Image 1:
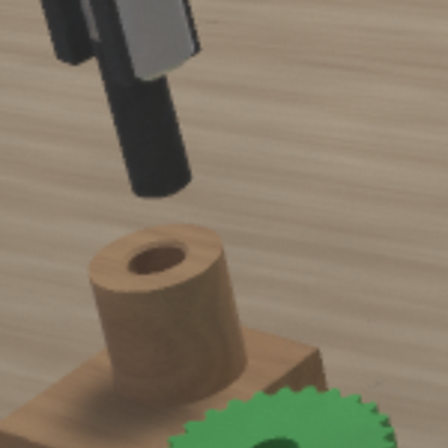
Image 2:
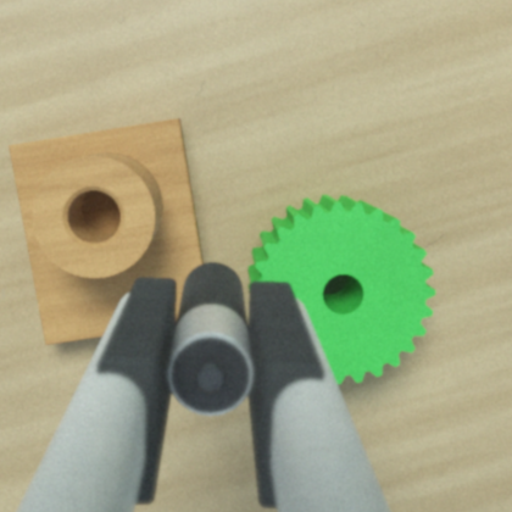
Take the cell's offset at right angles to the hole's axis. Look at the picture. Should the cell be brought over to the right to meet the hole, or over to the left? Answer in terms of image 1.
left
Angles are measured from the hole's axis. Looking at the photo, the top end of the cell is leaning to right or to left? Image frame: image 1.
left
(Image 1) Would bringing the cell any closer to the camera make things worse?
Yes
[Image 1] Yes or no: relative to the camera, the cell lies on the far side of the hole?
No
